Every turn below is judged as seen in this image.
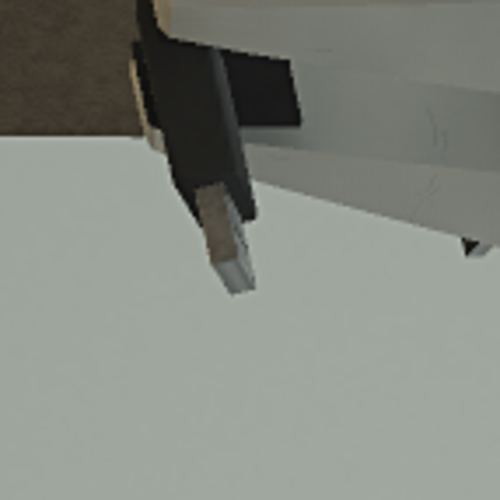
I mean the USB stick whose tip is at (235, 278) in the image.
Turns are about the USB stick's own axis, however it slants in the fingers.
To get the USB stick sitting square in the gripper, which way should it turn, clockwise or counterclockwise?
clockwise
